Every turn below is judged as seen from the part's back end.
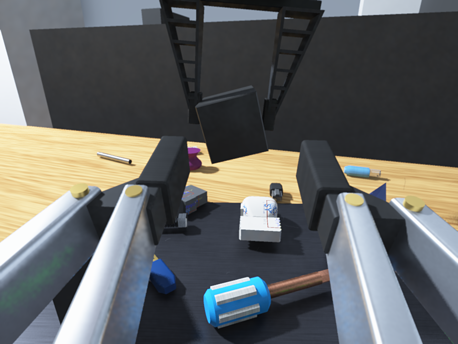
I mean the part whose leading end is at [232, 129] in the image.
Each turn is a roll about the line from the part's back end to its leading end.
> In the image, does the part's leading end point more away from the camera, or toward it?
toward
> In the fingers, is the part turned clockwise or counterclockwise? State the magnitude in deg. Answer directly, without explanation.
clockwise, 19°
